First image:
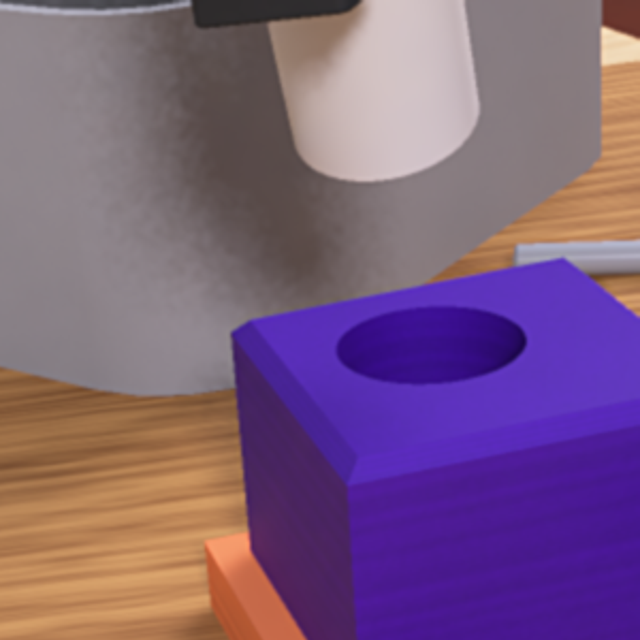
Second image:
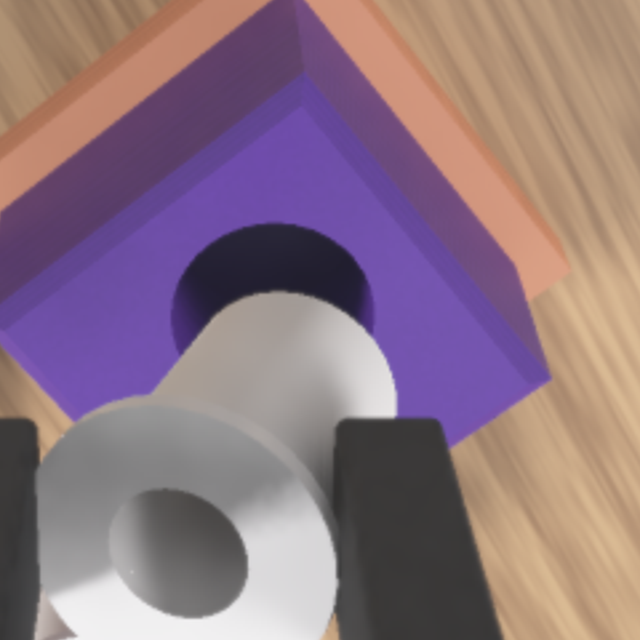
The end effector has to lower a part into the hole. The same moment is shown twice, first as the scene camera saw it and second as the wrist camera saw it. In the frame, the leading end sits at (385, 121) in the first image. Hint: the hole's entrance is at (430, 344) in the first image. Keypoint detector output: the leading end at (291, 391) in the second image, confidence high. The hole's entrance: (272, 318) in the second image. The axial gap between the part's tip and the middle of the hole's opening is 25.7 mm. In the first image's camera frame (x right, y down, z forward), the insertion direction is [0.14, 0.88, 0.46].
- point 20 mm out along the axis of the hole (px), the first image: (423, 175)
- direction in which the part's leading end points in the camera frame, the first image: [0.28, 0.66, 0.69]
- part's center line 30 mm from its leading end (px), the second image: (181, 549)
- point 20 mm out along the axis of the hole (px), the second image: (279, 405)
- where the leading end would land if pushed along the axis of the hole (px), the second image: (281, 279)
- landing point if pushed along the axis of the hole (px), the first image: (396, 337)

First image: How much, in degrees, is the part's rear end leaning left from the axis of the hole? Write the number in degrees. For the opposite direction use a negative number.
+6

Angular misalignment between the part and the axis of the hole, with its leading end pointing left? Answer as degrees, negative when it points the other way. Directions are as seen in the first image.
-6

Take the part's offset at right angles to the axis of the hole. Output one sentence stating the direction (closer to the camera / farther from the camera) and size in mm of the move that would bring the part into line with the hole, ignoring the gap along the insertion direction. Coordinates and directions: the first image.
Move it 2.3 mm closer to the camera.

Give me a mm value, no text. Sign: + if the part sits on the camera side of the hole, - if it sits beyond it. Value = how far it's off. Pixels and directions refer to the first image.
-2.3

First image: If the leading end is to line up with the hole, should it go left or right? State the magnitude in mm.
right, 3.8 mm

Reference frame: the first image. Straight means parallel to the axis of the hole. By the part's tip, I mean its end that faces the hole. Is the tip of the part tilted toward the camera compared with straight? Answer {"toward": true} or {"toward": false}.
{"toward": false}
